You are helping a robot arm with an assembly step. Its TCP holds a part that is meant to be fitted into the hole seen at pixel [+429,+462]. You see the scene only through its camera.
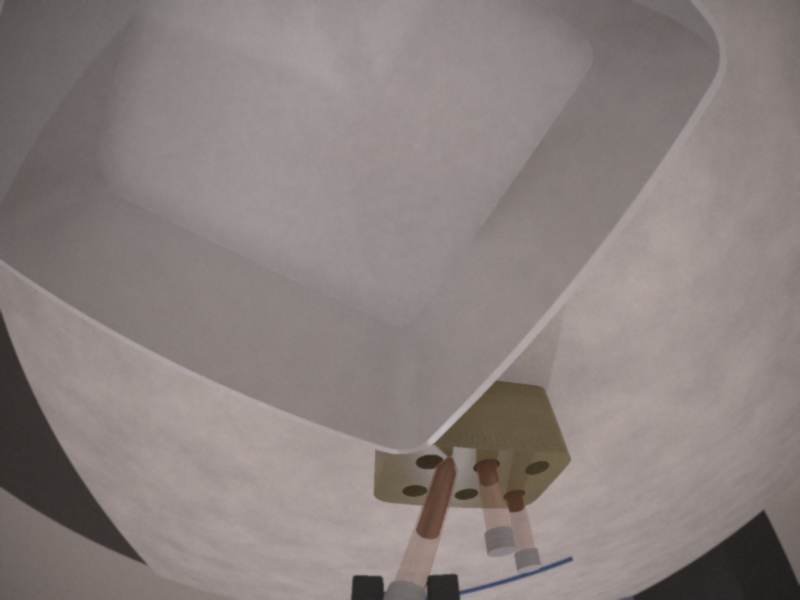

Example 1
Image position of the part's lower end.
(450, 457)

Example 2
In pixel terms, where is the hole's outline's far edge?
(430, 469)

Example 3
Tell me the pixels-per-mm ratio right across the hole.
2.3

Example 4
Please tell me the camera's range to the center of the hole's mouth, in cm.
17.0 cm

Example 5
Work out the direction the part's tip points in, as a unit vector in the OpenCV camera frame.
[0.27, -0.29, 0.92]

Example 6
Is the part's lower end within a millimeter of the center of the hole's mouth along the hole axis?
Yes

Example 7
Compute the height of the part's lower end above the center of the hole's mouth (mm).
0.6

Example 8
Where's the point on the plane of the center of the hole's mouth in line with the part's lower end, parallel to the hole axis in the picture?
(450, 456)

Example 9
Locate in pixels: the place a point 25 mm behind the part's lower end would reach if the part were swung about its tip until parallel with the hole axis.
(456, 508)

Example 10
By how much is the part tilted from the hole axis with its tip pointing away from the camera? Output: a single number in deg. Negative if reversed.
17

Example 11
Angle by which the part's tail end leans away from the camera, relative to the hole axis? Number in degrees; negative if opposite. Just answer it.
-17

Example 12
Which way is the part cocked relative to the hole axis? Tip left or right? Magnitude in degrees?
15° right

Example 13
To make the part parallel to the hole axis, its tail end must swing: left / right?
Right

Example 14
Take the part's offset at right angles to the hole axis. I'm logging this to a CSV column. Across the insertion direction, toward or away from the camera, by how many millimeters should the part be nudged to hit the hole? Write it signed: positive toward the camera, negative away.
-2.7
